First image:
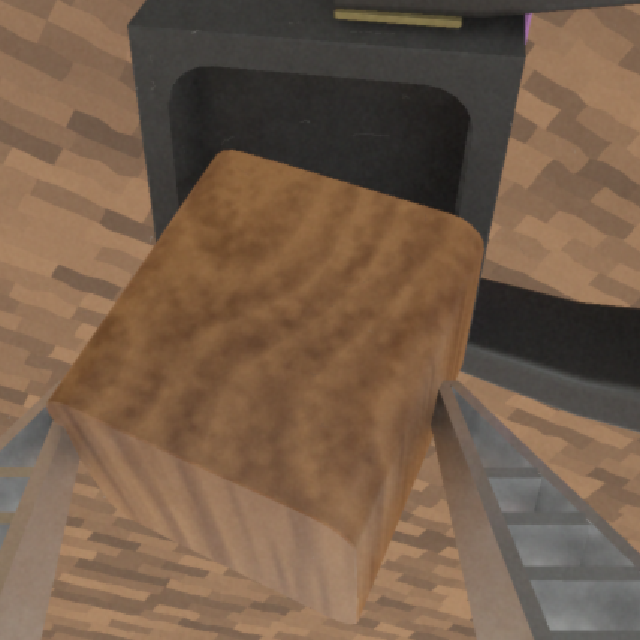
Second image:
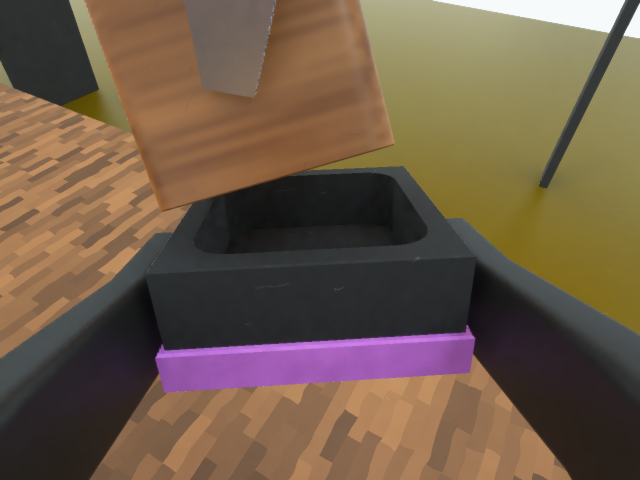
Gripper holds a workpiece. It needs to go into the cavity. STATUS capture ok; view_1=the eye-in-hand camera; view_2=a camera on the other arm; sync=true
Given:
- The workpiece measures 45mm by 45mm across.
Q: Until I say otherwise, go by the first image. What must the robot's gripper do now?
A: Swing the workpiece's tail end 12° to the right and 16° toward the viewer, pivoting on its leading end. Shift the workpiece 7.9 mm to the left and 4.1 mm toward the viewer. Then guide it straight in.
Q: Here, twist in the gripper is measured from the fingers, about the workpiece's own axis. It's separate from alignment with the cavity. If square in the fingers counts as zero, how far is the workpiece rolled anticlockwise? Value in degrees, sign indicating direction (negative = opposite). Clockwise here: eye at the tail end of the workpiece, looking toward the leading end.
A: 6
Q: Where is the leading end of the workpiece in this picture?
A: (343, 267)
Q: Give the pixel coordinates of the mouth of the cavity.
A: (313, 203)
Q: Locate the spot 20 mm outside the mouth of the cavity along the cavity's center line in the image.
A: (291, 278)
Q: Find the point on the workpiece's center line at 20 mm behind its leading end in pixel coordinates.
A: (293, 362)
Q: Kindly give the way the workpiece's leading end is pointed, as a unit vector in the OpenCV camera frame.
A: [0.45, -0.75, 0.49]
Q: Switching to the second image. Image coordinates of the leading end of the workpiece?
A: (285, 174)
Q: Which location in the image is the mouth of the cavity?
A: (310, 204)
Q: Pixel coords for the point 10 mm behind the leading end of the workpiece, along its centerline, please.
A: (272, 130)
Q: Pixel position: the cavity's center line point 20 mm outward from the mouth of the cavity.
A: (305, 123)
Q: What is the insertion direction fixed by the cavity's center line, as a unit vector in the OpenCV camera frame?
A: [0.03, 0.90, 0.44]
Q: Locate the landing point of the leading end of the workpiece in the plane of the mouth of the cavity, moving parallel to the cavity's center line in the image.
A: (288, 216)
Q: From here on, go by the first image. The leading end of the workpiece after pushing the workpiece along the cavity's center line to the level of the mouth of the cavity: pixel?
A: (351, 231)
